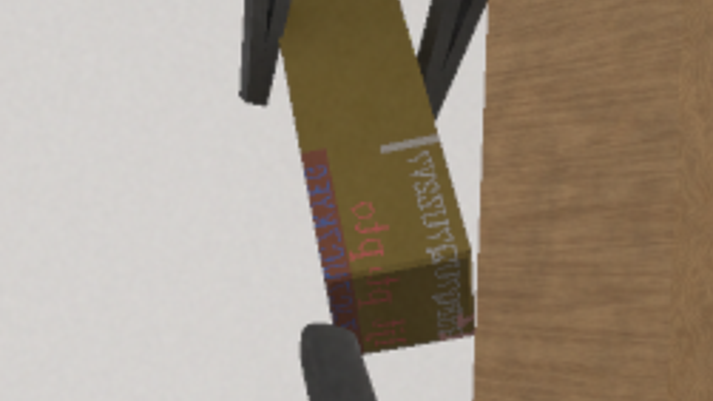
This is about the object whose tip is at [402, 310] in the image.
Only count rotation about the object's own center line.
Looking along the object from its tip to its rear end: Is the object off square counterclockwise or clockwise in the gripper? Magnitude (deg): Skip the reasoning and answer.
counterclockwise, 26°
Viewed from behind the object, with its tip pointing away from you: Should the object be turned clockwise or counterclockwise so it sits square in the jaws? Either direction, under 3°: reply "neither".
counterclockwise
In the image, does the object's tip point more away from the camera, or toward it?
toward
